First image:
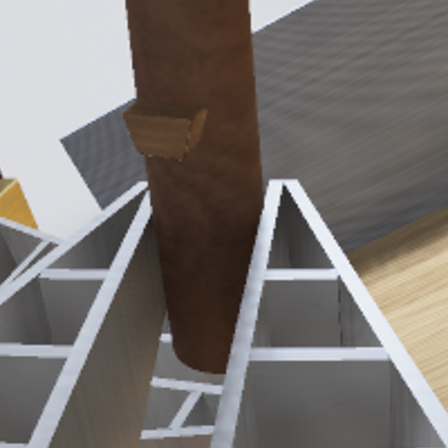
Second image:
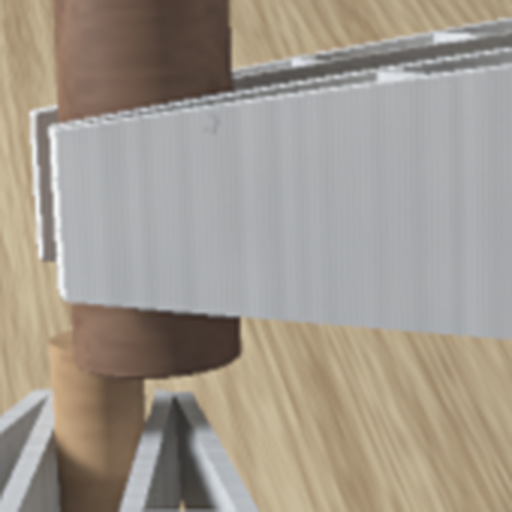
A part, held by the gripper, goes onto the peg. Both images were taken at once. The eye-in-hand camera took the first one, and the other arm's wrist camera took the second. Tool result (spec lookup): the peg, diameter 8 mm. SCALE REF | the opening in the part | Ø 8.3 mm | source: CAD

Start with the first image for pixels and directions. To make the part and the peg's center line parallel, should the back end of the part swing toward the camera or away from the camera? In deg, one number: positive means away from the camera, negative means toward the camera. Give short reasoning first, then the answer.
Leading end at [224, 342]
30 mm back along its center line: [199, 130]
If it were straight, that would be at [190, 132]
The difference has a component of 1.5 px away from the camera
At about 4.08 px/mm, that's 1.5 / 4.08 = 0.4 mm
Its back end leans asin(0.4 / 30) = 1° that way, so its leading end points toward the camera
So: -1
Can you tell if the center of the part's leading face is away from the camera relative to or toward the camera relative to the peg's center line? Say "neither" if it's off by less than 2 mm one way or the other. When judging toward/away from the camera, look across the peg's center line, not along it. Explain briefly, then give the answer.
The first image: leading end at [224, 342], peg at [323, 332]
The second image: leading end at [158, 358], peg at [96, 339]
Let g be the gap along the axis, d the offset away from the first image's camera, and s the offset to the right in the first image
s ≈ -12.6 mm
In the first image it looks -0.1 mm out along the axis: 0.78 g + 0.62 d + 0.04 s = -0.1
In the second image it looks 4.7 mm across the axis (right is positive): -0.96 d - 0.28 s = 4.7
Solving: g = 1.5 mm, d = -1.2 mm
So: neither
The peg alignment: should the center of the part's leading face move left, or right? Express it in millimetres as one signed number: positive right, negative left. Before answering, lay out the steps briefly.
Leading end at [224, 342], peg at [323, 332]
Gap along the axis ≈ 1.4 mm
Pushed straight on, it lands at [226, 351]
Its miss has a component of 99.0 px left
Scale that way ≈ 7.84 px/mm
Offset = 99.0 / 7.84 = 12.6 mm
So: 12.6
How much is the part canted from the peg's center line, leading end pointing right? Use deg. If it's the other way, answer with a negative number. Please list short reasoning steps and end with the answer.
Leading end at [224, 342]
30 mm back along its center line: [199, 130]
If it were straight, that would be at [190, 132]
The difference has a component of 9.4 px right
At about 8.88 px/mm, that's 9.4 / 8.88 = 1.1 mm
Its back end leans asin(1.1 / 30) = 2° that way, so its leading end points left
So: -2
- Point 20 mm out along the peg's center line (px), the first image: [309, 200]
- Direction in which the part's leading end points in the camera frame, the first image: [0.01, 0.92, 0.40]
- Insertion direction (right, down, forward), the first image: [0.04, 0.91, 0.41]
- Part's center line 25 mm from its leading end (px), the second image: [142, 33]
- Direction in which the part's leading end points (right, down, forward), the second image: [0.03, 0.98, 0.21]
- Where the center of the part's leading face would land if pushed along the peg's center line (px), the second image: [158, 376]
